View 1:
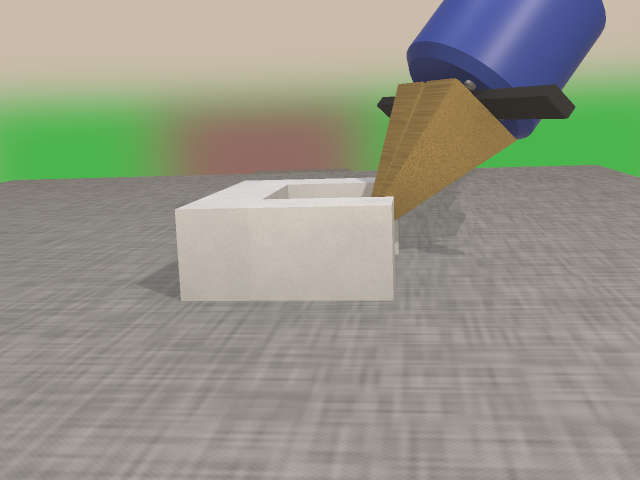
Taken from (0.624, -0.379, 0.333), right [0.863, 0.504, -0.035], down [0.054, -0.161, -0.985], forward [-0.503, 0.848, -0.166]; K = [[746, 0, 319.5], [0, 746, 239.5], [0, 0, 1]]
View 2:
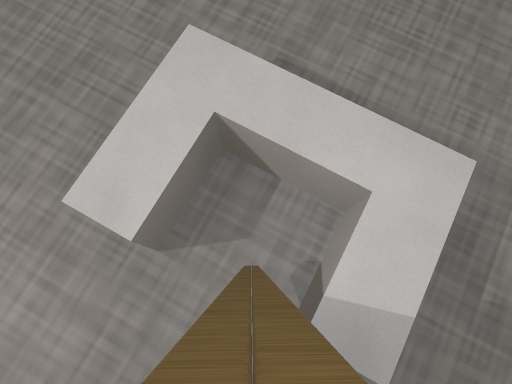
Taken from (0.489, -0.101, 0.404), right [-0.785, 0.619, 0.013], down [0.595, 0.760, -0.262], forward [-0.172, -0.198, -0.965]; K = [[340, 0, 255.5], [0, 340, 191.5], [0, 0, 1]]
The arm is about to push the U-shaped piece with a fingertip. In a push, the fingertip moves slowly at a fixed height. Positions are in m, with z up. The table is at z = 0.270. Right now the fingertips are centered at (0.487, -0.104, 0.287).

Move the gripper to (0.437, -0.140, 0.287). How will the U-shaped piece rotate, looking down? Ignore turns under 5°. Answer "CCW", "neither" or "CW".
neither

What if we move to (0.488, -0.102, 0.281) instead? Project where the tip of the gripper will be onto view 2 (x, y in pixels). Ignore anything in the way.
(252, 279)

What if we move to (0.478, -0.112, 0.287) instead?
(257, 236)

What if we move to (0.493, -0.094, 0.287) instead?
(253, 308)

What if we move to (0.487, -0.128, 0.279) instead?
(209, 219)

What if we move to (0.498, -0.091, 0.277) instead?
(248, 324)

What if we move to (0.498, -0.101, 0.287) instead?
(227, 302)
